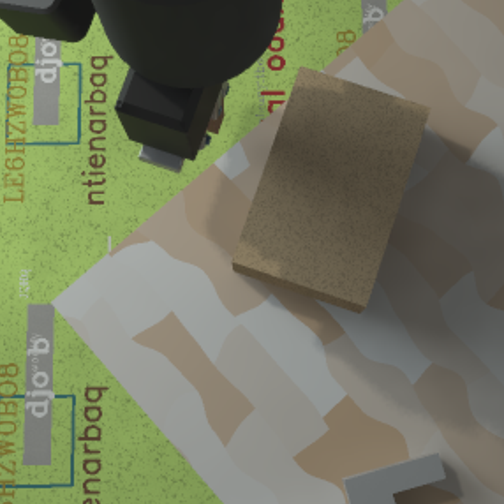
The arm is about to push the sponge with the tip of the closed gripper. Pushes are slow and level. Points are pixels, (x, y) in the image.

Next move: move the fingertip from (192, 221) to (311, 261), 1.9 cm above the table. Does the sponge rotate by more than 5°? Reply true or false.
true
